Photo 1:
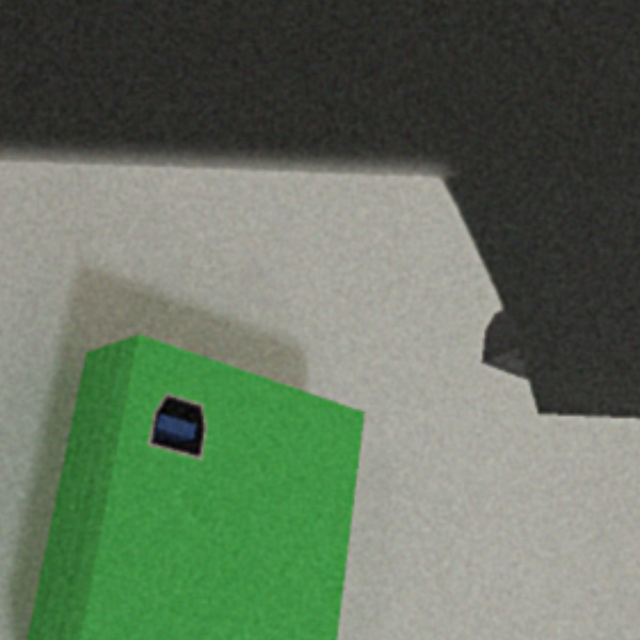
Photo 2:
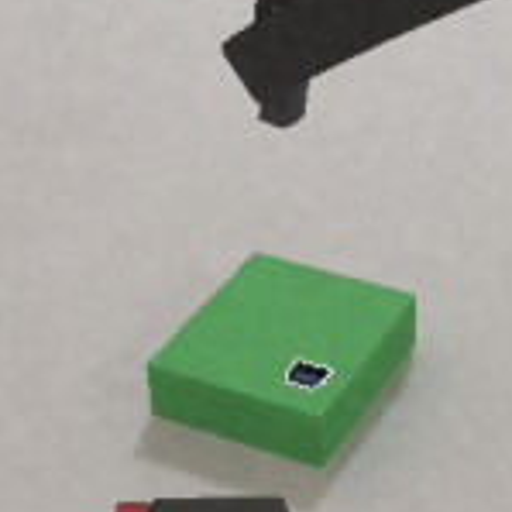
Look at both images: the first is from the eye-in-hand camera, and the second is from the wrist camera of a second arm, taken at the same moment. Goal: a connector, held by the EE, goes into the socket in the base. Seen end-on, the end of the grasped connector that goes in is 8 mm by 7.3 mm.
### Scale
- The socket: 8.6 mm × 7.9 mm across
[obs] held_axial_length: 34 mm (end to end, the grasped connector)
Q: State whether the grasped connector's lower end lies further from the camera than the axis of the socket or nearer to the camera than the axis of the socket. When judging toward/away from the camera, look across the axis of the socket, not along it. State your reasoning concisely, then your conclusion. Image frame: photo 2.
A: Photo 2: tip at [279, 117], socket at [307, 375]
Photo 1: tip at [508, 346], socket at [179, 425]
Let g be the gap along the axis, d the offset away from photo 2's camera, and s the offset to the right in photo 2
s ≈ -4.3 mm
In photo 2 it looks 52.3 mm out along the axis: 0.79 g + 0.61 d = 52.3
In photo 1 it looks 0.8 mm across the axis (down is positive): 1.0 d + 0.01 s = 0.8
Solving: g = 65.6 mm, d = 0.8 mm
Answer: Further

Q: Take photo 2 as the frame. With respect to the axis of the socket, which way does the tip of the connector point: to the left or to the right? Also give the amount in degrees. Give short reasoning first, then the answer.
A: Tip at [279, 117]
10 mm back along its center line: [283, 75]
If it were straight, that would be at [277, 72]
The difference has a component of 6.1 px to the right
At about 5.03 px/mm, that's 6.1 / 5.03 = 1.2 mm
Its rear end leans asin(1.2 / 10) = 7° that way, so its tip points to the left
Answer: Left, 7 degrees

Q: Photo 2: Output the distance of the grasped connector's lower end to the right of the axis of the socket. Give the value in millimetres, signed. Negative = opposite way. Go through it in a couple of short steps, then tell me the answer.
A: Tip at [279, 117], socket at [307, 375]
Gap along the axis ≈ 65.6 mm
Pushed straight in, it lands at [288, 373]
Its miss has a component of 18.9 px to the left
Scale that way ≈ 4.41 px/mm
Offset = 18.9 / 4.41 = 4.3 mm
Answer: -4.3

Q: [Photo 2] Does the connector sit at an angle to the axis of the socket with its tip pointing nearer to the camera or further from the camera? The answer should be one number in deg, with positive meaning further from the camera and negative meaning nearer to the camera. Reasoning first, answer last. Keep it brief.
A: If it were straight, the connector would be seen about 62° from end-on
It's seen about 57° from end-on
Its rear end leans 62 - 57 = 5° nearer to the camera, so its tip points further from the camera
Answer: 5

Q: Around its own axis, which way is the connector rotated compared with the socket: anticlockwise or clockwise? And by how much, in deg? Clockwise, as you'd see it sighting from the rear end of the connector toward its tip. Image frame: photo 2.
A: Clockwise, 2 degrees

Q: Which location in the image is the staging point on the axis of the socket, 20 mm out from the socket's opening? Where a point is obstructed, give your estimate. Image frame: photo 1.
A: [259, 404]

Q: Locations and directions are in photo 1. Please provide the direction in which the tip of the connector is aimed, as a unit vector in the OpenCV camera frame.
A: [-0.68, 0.26, 0.69]

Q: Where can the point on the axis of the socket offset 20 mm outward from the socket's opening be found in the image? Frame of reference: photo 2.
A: [305, 302]

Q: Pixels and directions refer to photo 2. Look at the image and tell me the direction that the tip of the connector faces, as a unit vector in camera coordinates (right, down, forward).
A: [-0.11, 0.77, 0.63]

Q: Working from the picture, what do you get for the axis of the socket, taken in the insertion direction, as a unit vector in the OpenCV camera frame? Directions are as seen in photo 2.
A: [0.01, 0.83, 0.56]

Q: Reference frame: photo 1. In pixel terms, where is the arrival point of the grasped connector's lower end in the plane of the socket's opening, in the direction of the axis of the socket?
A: [204, 424]
